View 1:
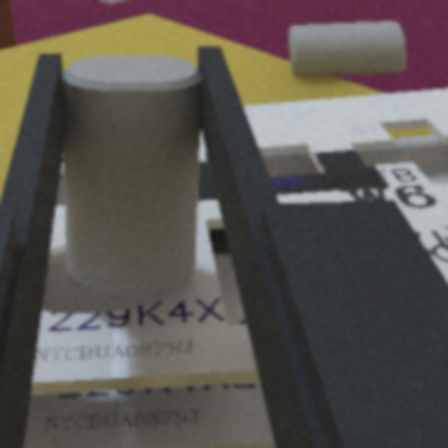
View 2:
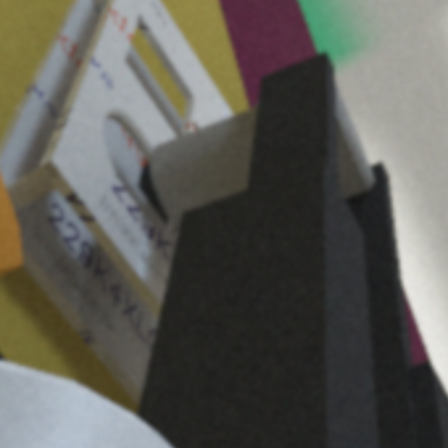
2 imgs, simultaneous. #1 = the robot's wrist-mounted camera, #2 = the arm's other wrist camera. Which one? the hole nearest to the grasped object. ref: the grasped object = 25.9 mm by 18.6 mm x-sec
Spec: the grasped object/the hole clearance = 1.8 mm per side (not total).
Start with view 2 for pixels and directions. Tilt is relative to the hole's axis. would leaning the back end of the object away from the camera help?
no

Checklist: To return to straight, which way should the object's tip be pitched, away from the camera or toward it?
The tip should be pitched 4.0° away from the camera.

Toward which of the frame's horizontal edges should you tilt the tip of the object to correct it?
Toward the bottom edge

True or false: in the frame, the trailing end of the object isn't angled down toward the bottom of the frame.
False

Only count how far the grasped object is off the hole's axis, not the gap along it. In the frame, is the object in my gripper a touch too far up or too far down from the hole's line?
down

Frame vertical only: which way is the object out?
Toward the bottom
